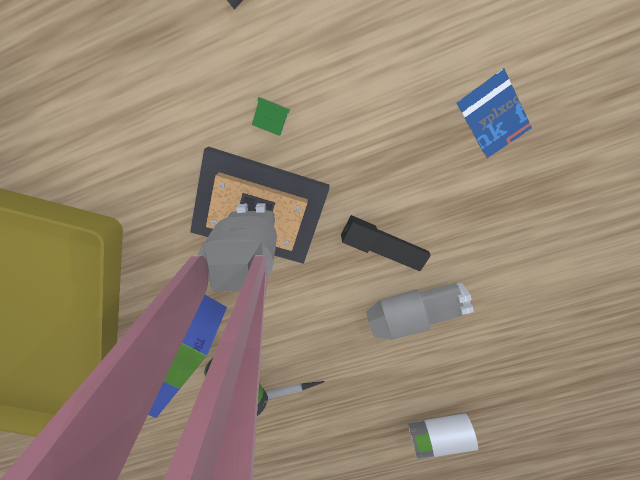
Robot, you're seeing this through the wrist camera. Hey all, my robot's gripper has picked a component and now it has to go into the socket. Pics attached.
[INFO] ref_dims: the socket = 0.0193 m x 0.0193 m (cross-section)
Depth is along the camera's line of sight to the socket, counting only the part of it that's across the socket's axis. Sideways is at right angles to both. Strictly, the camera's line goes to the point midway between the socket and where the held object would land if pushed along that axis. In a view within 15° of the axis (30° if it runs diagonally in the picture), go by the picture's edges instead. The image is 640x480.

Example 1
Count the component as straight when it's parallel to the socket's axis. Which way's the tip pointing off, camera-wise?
Away from the camera.
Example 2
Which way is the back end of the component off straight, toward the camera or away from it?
Toward the camera, by 2.8°.
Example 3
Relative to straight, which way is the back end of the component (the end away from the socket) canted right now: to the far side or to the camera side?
Camera side
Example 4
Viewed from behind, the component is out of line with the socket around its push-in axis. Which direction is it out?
Counterclockwise
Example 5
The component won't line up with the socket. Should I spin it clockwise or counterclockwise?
Spin it 17.9° clockwise.
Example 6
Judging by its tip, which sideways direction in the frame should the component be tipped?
Right
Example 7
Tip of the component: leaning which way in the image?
Left
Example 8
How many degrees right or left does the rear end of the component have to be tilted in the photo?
2.1° left.
